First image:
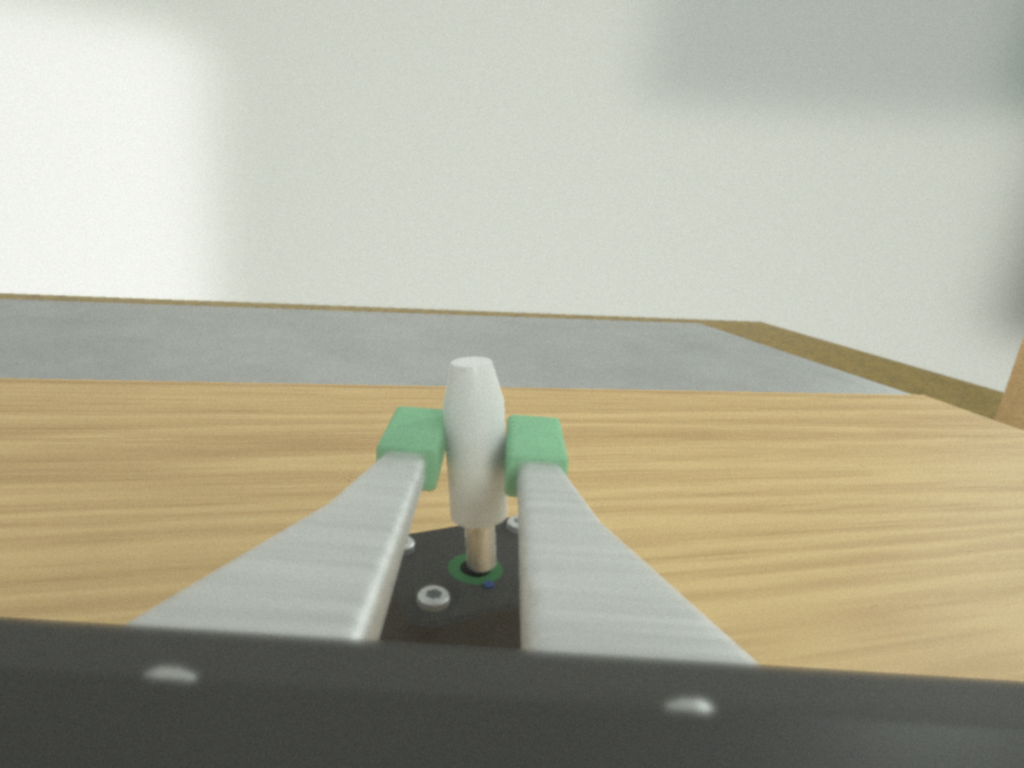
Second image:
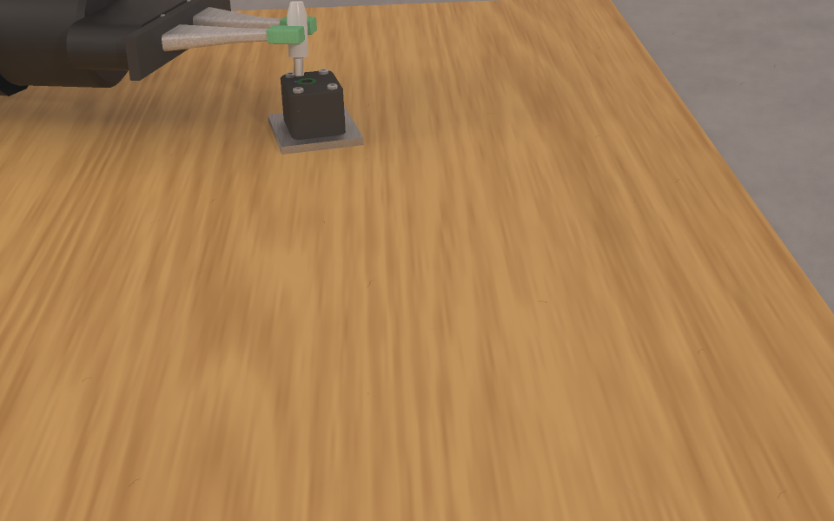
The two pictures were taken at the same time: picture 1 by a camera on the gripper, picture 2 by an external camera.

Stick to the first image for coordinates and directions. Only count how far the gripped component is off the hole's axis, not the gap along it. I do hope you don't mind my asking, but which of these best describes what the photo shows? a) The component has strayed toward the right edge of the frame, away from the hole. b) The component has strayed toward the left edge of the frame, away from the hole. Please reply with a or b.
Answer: a

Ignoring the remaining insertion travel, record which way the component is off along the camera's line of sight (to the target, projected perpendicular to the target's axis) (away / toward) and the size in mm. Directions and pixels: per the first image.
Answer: Toward, 4 mm

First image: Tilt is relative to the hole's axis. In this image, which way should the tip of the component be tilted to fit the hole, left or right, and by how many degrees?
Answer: Left, 8 degrees

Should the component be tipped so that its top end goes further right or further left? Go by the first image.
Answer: right

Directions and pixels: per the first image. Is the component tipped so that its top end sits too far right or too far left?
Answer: left
